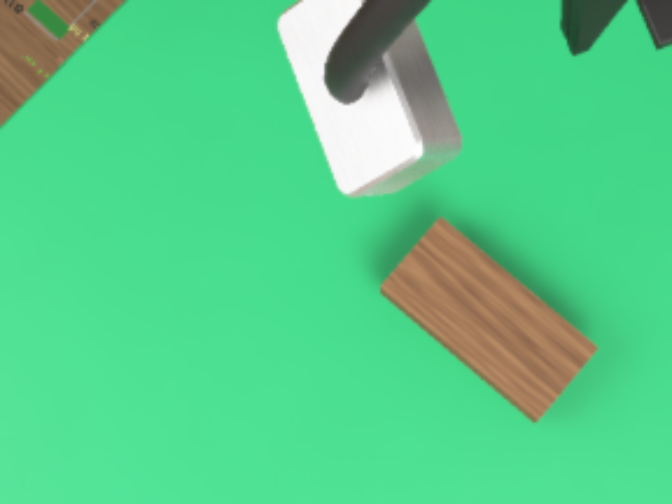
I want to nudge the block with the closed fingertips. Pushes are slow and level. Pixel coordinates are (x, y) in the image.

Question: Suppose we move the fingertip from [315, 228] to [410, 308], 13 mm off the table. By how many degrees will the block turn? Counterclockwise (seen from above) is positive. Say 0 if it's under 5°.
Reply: 10
